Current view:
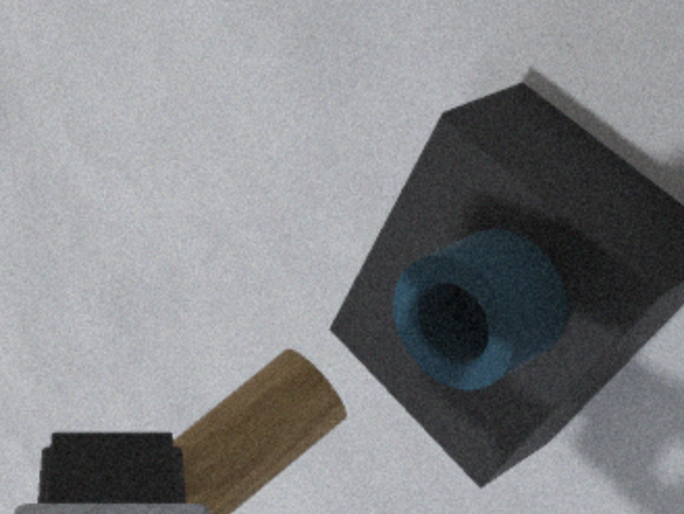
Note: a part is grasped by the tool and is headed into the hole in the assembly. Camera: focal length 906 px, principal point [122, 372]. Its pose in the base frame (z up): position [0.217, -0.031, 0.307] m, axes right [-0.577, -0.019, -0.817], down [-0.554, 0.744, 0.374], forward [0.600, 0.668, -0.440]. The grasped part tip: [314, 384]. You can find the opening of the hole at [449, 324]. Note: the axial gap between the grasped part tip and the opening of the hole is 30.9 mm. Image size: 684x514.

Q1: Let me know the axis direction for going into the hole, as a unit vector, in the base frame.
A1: [0.00, 0.00, -1.00]
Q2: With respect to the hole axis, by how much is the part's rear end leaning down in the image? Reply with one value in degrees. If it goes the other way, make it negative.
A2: +11
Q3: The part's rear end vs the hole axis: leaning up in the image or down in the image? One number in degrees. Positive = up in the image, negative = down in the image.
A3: -11
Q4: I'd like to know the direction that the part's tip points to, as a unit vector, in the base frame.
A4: [-0.04, -0.40, -0.92]
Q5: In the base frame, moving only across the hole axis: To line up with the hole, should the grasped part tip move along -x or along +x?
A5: -x
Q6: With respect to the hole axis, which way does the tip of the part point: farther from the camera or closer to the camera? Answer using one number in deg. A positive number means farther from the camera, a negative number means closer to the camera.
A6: -21
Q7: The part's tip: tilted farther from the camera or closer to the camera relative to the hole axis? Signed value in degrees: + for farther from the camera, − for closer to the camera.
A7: -21
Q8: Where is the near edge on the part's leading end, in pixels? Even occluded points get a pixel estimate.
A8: [328, 380]
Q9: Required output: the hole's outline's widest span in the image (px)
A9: 86
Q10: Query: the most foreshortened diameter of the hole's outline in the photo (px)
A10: 63
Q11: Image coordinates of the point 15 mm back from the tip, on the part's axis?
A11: [242, 443]
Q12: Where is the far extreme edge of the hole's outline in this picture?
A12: [422, 338]
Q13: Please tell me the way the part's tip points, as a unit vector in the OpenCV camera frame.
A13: [0.78, -0.62, 0.12]
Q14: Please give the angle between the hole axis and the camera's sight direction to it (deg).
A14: 45
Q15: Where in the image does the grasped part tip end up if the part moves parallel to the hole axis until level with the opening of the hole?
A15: [444, 316]
